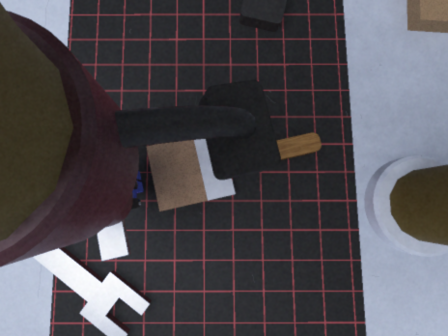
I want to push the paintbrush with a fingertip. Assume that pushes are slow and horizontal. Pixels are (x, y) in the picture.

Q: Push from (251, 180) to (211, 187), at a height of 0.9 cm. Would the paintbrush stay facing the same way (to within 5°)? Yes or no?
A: No

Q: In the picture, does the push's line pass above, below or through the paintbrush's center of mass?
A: Below it

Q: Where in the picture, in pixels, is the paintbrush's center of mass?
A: (217, 164)
